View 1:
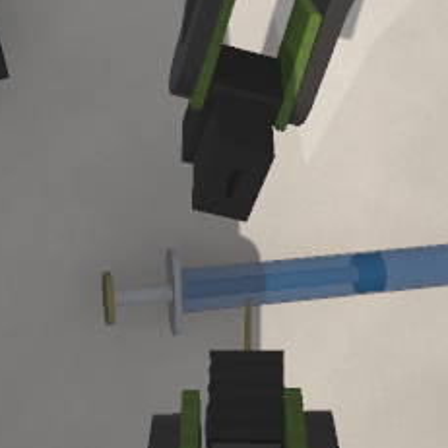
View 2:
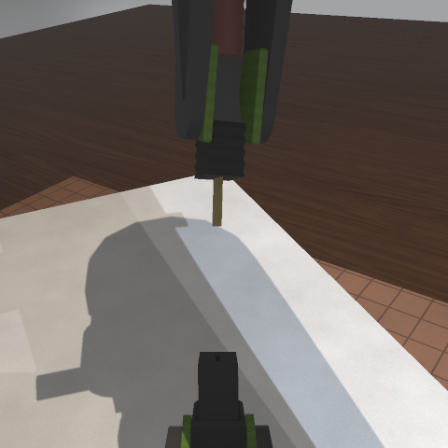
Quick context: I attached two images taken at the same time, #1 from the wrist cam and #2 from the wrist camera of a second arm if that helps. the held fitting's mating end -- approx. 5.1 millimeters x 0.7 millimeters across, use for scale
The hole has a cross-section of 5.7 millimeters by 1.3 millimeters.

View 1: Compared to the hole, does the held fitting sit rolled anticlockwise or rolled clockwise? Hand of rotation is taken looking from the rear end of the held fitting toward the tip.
Anticlockwise
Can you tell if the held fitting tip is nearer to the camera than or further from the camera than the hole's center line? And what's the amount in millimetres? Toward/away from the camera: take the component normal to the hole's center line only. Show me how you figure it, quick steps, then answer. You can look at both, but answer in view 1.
View 1: tip at (248, 311), hole at (232, 183)
View 2: tip at (217, 226), hole at (217, 357)
Let g be the gap along the axis, d the offset away from view 1's camera, and s the offset to the right in view 1
s ≈ 1.5 mm
In view 1 it looks 15.0 mm out along the axis: 0.65 g + 0.76 d - 0.01 s = 15.0
In view 2 it looks 27.2 mm out along the axis: 0.98 g + 0.2 d - 0.07 s = 27.2
Solving: g = 28.9 mm, d = -4.9 mm
So: Nearer, 4.9 mm
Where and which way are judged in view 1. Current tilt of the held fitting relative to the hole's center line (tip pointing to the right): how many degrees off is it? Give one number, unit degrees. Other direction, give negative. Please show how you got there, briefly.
Tip at (248, 311)
10 mm back along its center line: (247, 378)
If it were straight, that would be at (250, 378)
The difference has a component of 3.1 px to the left
At about 8.98 px/mm, that's 3.1 / 8.98 = 0.3 mm
Its rear end leans asin(0.3 / 10) = 2° that way, so its tip points to the right
So: +2
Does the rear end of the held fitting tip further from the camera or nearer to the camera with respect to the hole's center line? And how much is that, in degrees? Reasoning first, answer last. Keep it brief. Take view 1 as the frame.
Tip at (248, 311)
10 mm back along its center line: (247, 378)
If it were straight, that would be at (250, 378)
The difference has a component of 0.7 px nearer to the camera
At about 6.15 px/mm, that's 0.7 / 6.15 = 0.1 mm
Its rear end leans asin(0.1 / 10) = 1° that way, so its tip points further from the camera
So: Nearer, 1°
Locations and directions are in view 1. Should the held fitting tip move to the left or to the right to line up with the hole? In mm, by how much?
Left, 1.5 mm
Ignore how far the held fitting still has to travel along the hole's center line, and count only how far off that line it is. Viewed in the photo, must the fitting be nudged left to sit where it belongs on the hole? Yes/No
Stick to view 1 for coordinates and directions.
Yes
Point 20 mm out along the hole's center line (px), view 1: (235, 286)
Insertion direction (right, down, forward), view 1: [0.00, -0.51, 0.86]
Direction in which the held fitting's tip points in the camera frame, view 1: [0.03, -0.50, 0.86]
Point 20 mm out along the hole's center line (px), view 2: (217, 267)
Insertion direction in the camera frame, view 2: [0.01, 1.00, -0.03]
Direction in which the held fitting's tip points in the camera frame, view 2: [-0.03, 1.00, -0.03]
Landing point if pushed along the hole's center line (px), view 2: (218, 363)
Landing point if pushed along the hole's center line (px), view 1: (242, 156)
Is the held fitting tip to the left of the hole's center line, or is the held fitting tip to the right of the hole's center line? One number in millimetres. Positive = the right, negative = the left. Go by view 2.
+0.2
